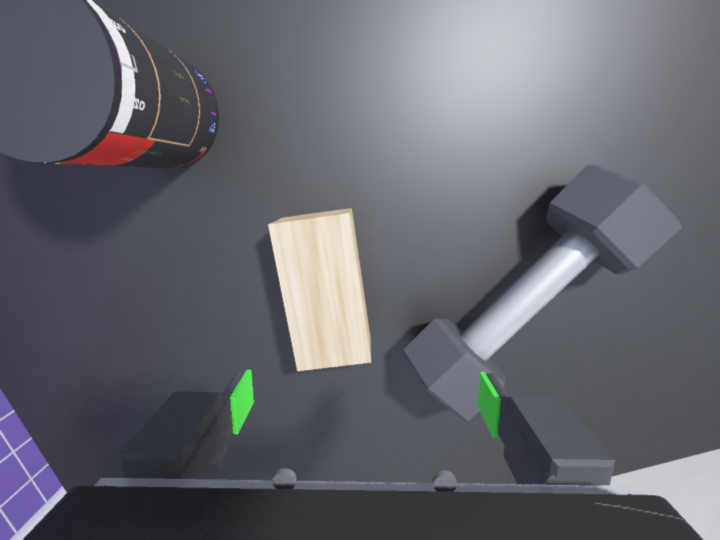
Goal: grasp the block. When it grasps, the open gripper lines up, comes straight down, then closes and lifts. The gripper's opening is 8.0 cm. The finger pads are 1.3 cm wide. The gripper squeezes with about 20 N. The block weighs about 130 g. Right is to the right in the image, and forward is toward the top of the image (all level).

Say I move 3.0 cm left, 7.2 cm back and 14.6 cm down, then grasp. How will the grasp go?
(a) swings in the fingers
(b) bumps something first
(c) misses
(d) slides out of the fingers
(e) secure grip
c

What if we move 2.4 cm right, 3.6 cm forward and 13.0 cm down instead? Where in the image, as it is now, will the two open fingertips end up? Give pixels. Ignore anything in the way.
(342, 233) and (461, 233)

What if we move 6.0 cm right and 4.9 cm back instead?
(415, 501) and (625, 505)

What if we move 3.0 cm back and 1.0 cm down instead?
(265, 439) and (465, 442)

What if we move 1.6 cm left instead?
(207, 385) and (432, 388)

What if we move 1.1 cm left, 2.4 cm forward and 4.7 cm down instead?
(254, 284) and (428, 285)

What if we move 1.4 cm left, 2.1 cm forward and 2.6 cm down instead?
(233, 305) and (428, 307)

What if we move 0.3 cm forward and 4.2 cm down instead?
(278, 330) and (452, 332)
